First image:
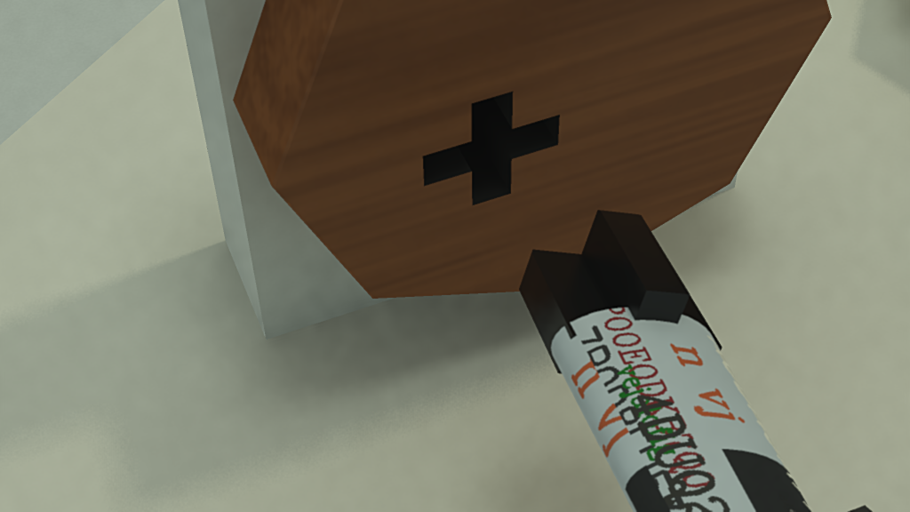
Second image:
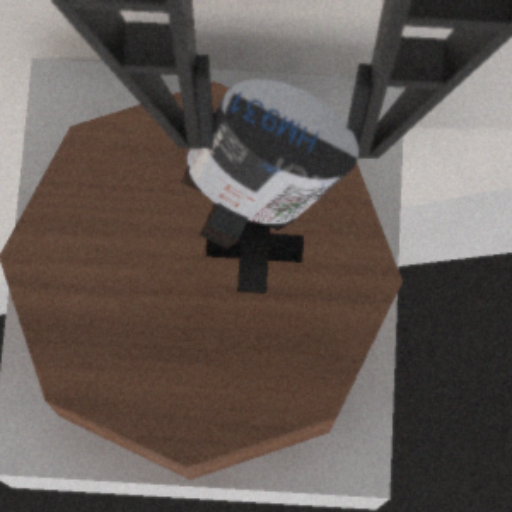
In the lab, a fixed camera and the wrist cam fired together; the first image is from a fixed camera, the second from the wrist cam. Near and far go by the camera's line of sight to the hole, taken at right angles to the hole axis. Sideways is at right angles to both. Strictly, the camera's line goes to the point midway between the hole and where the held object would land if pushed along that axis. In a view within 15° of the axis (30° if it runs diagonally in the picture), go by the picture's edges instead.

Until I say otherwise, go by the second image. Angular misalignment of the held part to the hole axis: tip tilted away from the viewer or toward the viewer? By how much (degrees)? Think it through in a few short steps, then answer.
Tip at [235, 193]
50 mm back along its center line: [269, 155]
If it were straight, that would be at [235, 79]
The difference has a component of 69.3 px toward the viewer
At about 5.43 px/mm, that's 69.3 / 5.43 = 12.8 mm
Its tail end leans asin(12.8 / 50) = 15° that way, so its tip points away from the viewer
Final answer: 15° away
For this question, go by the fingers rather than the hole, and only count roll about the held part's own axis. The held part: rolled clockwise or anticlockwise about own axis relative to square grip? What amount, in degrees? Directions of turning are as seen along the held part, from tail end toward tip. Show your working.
Across its tip, its midline runs from [189, 169] to [281, 216]
Square in the fingers, that would run from [184, 189] to [286, 197]
So it's rolled about 22° clockwise
Final answer: 22° clockwise
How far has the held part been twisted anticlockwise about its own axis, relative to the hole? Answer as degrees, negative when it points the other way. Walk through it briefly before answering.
Across its tip, its midline runs from [189, 169] to [281, 216]
Matched to the hole, that would run from [184, 188] to [286, 198]
So it's rolled about 21° clockwise
Final answer: -21
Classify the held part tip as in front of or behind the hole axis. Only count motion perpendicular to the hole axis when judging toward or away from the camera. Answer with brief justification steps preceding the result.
The second image: tip at [235, 193], hole at [254, 246]
The first image: tip at [594, 273], hole at [491, 150]
Let g be the gap along the axis, d the offset away from the second image's camera, and s the offset to the right in the second image
s ≈ -4.7 mm
In the second image it looks 11.1 mm out along the axis: 0.34 g + 0.94 d + 0.02 s = 11.1
In the first image it looks 24.1 mm out along the axis: 0.77 g + 0.6 d - 0.2 s = 24.1
Solving: g = 29.0 mm, d = 1.4 mm
Final answer: Behind
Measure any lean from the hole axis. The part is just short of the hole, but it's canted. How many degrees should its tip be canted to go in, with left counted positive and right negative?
-7°
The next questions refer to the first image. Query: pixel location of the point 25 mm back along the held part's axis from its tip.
[648, 374]
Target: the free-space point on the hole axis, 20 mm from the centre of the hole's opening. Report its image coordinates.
[542, 236]
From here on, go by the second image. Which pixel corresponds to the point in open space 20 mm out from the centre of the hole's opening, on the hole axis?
[256, 215]
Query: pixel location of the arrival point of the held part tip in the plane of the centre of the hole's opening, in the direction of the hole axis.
[235, 239]
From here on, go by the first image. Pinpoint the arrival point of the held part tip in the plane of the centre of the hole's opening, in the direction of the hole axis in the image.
[518, 148]
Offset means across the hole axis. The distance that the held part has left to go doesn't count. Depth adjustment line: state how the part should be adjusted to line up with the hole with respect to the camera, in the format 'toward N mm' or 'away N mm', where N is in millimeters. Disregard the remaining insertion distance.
toward 3.0 mm
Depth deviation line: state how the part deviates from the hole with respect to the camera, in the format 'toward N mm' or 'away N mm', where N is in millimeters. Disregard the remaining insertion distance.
away 3.0 mm
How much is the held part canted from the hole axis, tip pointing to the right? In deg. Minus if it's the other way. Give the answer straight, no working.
2
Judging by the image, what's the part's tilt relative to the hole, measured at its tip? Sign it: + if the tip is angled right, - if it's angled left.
2°
